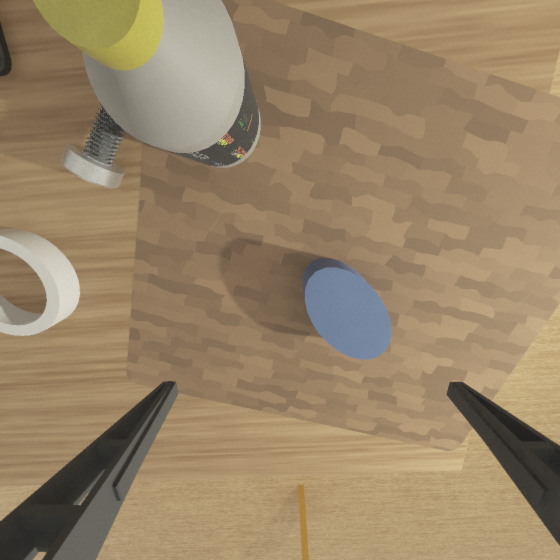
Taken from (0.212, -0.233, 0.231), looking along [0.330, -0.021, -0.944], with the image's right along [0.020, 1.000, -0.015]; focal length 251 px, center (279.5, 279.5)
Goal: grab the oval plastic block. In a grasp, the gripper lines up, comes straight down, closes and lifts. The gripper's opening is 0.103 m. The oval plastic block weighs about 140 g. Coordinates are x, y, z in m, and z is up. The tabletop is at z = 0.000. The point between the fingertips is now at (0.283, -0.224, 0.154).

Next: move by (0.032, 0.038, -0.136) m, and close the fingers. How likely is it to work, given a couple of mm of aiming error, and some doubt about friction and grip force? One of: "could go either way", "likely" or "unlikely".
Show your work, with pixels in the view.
Open fingertips: (281, 308) and (392, 307)
Their height above the table: 0.018 m
Way in: clear.
The fingers overlap it by 0.014 m from their tips.
Width at the pads: 0.071 m
Once gripped, the pads press on it about 20° from head-on.
Weight: about 140 g
Center of mass: (344, 308), 0.003 m horizontally from the middle of where it's gripped
The pads can hold that.
Answer: likely

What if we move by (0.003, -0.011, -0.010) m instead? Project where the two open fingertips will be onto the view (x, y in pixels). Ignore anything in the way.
(163, 375) and (406, 376)

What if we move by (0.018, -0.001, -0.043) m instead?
(210, 357) and (391, 357)

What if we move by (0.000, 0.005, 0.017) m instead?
(171, 426) and (497, 428)
